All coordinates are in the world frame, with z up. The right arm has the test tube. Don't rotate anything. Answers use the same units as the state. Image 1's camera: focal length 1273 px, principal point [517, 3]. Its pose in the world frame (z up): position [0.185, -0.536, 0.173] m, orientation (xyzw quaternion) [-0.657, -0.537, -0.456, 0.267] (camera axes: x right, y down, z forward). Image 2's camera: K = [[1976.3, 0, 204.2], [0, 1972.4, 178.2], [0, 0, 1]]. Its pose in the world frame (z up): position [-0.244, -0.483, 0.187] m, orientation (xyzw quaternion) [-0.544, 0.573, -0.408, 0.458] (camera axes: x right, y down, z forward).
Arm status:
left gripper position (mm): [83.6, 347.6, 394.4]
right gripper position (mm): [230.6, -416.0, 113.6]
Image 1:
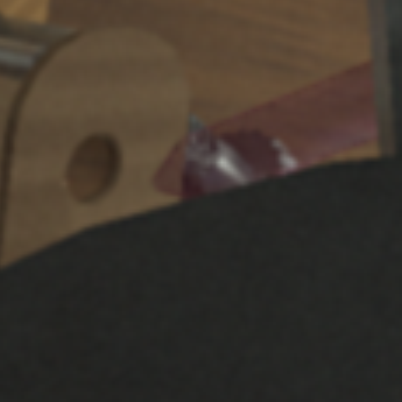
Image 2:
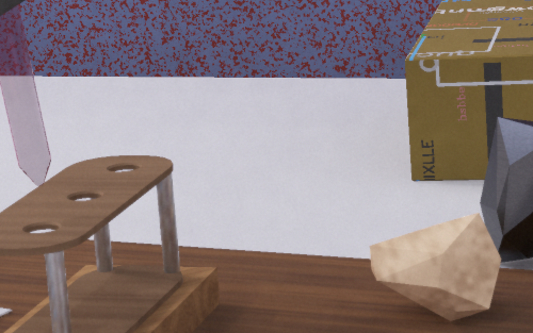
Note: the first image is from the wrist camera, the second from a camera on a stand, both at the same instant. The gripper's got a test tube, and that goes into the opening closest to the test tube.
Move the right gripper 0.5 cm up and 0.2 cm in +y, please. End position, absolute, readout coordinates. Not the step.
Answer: [230.6, -414.0, 118.6]
